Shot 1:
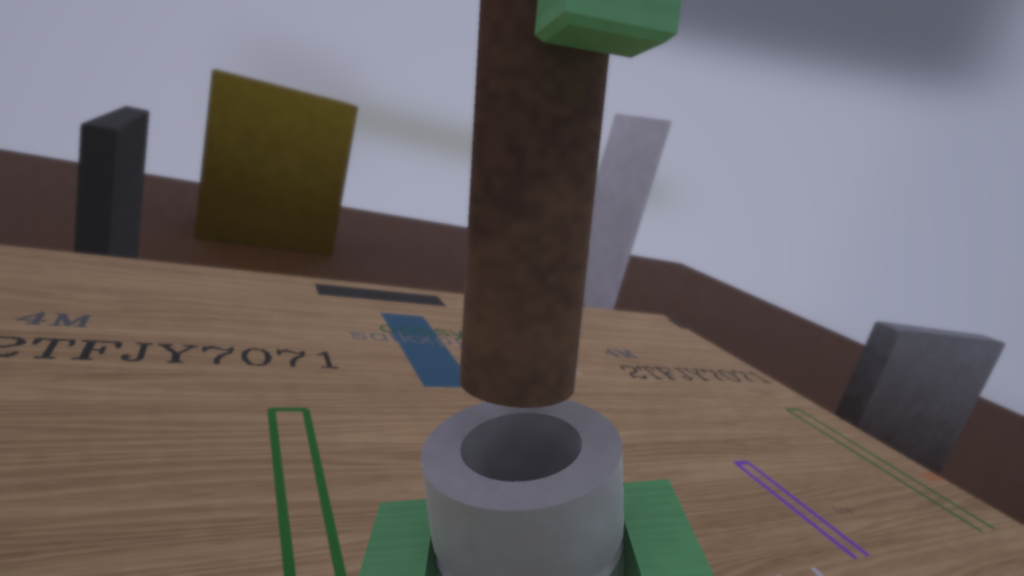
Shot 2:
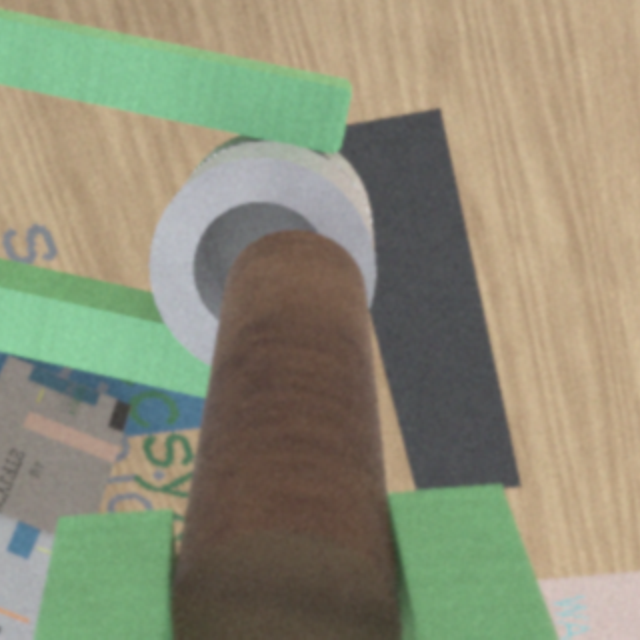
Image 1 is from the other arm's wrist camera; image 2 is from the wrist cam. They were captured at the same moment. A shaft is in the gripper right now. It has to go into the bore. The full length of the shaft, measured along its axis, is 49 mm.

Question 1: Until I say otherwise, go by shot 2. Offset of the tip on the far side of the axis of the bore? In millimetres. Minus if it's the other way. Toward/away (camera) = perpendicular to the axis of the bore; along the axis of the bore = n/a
0.0

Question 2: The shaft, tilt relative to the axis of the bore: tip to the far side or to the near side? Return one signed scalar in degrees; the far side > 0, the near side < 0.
-8

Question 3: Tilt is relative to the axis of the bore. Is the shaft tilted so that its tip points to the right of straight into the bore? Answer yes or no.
no
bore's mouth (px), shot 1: (520,443)
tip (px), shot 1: (516,382)
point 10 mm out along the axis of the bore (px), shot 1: (515,373)
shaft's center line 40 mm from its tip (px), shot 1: (542,63)
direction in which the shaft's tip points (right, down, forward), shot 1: [-0.07, 0.97, 0.23]
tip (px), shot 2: (295,295)
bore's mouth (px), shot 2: (261,269)
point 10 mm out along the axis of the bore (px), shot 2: (254,295)
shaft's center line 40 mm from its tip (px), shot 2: (287,537)
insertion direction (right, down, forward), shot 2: [0.09, -0.09, 0.99]
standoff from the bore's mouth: 6.6 mm
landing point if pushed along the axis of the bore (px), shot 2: (298,278)
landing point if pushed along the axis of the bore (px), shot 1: (520,426)
